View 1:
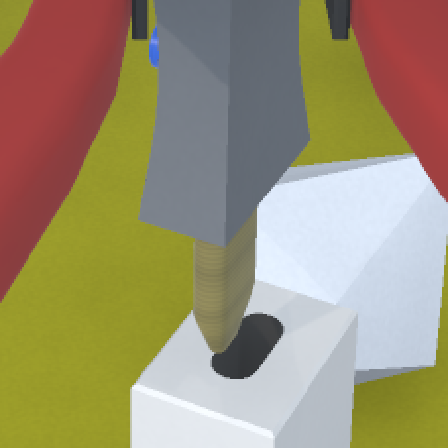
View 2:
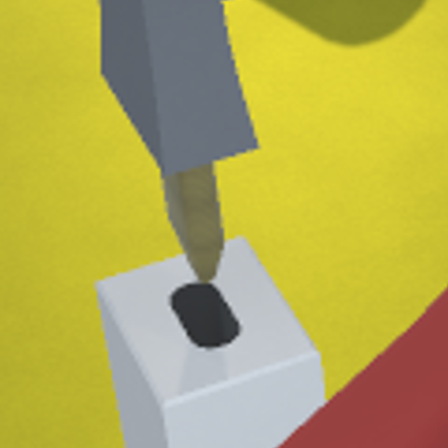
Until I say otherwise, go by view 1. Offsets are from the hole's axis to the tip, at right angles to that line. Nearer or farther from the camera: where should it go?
farther
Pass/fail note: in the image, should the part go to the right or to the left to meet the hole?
To the right
